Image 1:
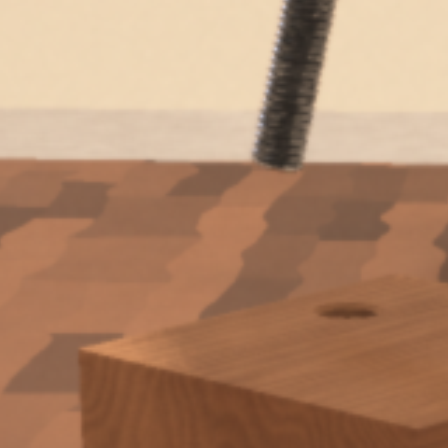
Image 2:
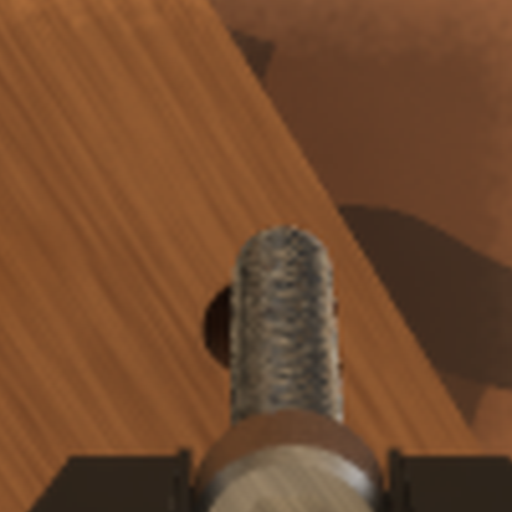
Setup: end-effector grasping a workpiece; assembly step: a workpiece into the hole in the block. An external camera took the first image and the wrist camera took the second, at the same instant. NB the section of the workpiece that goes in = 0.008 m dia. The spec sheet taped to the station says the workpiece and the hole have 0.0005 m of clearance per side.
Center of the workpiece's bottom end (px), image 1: (276, 163)
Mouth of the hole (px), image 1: (348, 310)
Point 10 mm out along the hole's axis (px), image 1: (347, 245)
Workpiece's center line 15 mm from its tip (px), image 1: (296, 66)
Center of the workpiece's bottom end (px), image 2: (282, 269)
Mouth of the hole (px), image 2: (252, 329)
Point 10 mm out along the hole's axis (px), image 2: (273, 358)
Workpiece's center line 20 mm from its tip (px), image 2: (285, 381)
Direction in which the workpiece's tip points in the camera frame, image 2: [0.00, -0.41, 0.91]
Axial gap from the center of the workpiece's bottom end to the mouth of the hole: 23 mm
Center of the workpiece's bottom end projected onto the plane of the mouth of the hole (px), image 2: (233, 210)
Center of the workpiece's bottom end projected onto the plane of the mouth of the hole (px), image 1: (279, 318)
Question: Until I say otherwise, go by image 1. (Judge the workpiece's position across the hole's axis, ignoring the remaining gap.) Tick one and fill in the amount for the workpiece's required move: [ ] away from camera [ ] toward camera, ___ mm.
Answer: Away from camera, 5 mm
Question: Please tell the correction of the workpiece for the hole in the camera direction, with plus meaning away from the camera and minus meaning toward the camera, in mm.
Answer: +5 mm
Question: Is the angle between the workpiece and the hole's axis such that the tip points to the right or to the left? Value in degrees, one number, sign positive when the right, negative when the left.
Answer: -12
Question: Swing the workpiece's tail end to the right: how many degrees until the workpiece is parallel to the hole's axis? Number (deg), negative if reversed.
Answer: -12
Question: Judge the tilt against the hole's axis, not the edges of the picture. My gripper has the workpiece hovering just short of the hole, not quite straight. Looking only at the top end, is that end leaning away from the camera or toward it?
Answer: Toward the camera.
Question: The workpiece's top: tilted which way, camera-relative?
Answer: Toward the camera.
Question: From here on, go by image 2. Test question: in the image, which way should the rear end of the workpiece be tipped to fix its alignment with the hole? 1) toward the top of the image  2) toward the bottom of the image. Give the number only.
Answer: 1
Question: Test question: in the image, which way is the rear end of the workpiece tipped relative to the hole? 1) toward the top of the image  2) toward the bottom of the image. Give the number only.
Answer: 2
